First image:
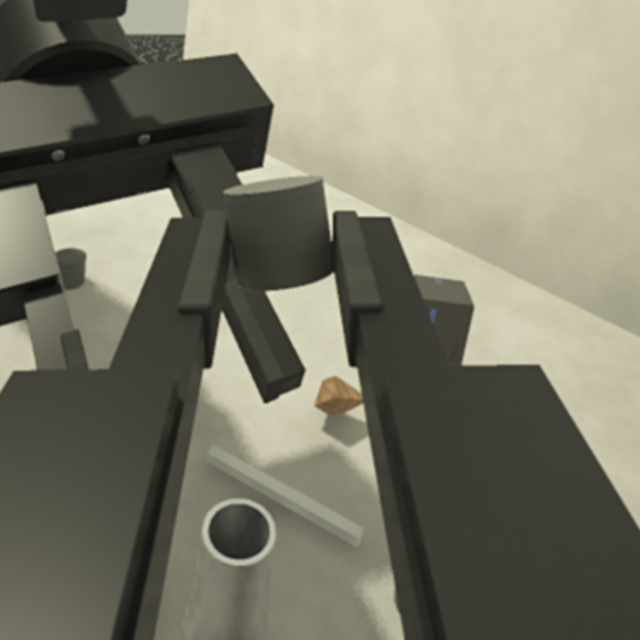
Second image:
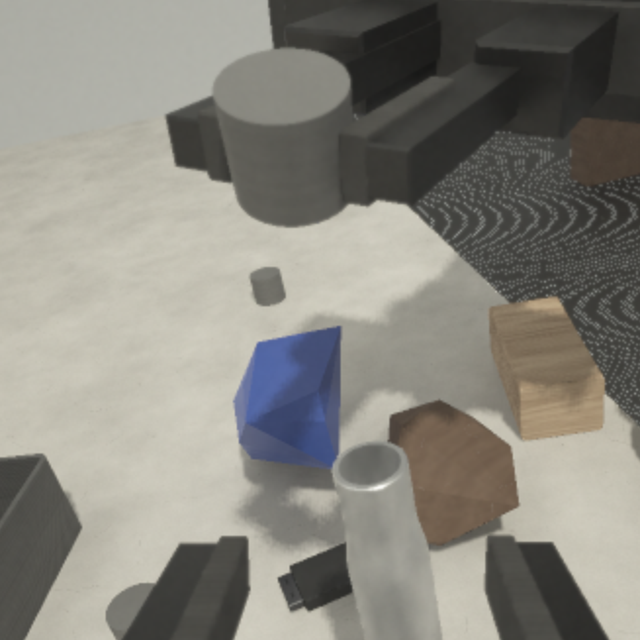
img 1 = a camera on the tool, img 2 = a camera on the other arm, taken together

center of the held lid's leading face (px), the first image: (285, 275)
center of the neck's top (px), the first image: (239, 530)
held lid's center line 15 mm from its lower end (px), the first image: (277, 211)
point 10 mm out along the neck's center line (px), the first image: (243, 497)
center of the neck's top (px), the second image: (369, 463)
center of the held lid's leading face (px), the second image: (296, 188)
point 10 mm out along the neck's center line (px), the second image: (363, 431)
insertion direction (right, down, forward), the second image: [0.13, 0.82, 0.55]
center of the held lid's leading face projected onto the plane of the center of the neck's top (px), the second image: (356, 468)
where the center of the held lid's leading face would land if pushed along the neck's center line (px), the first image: (249, 522)
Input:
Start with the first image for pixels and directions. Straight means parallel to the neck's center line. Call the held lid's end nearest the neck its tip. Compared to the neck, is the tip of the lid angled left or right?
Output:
Right.
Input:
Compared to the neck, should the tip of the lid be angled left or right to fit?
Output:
Left.
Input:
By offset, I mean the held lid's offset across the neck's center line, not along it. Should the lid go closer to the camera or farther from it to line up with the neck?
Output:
Closer
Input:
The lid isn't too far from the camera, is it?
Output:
Yes, it is.
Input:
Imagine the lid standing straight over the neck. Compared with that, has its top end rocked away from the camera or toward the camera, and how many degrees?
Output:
Away from the camera, 14 degrees.
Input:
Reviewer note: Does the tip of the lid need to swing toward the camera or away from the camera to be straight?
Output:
The tip needs to swing 14° away from the camera.
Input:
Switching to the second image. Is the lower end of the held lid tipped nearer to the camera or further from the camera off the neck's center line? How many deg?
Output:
further, 21°
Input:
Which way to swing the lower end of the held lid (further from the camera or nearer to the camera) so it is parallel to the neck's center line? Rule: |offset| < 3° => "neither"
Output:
nearer
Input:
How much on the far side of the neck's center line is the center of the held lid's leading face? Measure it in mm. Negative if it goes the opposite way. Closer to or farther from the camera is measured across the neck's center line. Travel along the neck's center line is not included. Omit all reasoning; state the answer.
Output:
-1
